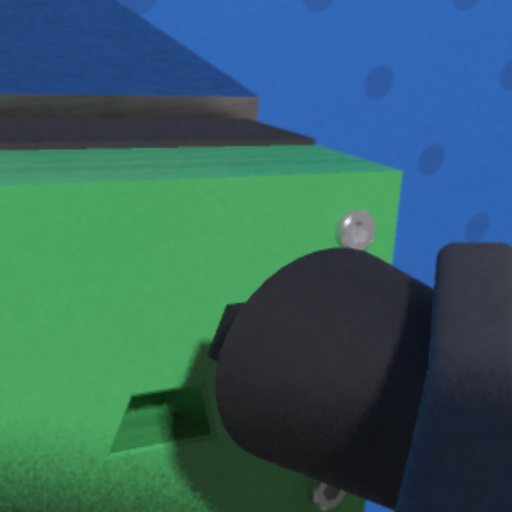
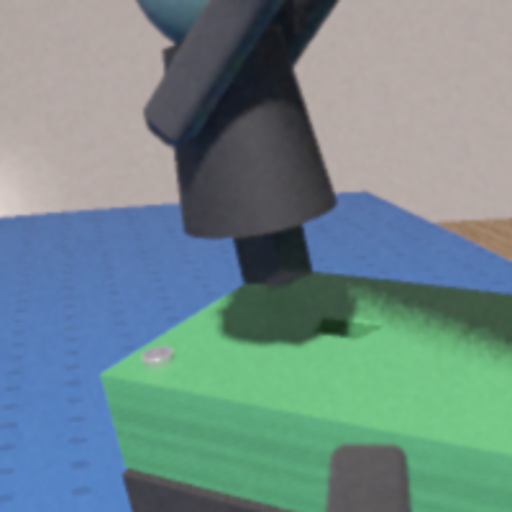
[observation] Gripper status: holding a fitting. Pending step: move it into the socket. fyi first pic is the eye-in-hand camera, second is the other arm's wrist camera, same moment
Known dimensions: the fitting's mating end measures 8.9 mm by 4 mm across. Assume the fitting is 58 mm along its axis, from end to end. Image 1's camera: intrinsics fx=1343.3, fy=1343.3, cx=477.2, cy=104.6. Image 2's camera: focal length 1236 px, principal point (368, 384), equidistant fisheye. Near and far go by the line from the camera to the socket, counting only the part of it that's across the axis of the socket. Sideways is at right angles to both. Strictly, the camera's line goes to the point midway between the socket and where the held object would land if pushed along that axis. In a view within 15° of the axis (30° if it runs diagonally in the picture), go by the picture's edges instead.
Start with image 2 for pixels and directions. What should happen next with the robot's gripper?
Tilt the fitting's back end 2° right and 4° toward the camera, pivoting on its leading end. Shift the fitting 7.5 mm right and 9.2 mm away from the camera. Then guide it straight in.
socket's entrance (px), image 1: (166, 418)
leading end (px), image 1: (253, 323)
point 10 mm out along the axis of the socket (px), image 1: (230, 458)
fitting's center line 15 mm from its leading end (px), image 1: (383, 385)
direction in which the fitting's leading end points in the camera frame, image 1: [-0.73, -0.19, 0.65]
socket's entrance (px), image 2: (344, 327)
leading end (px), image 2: (273, 279)
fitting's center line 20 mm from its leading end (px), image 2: (236, 113)
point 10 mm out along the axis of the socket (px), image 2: (332, 254)
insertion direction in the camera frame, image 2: [0.14, 0.89, 0.44]
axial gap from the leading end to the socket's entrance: 11.6 mm
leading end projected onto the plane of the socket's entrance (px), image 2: (290, 367)
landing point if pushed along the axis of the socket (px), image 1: (176, 286)
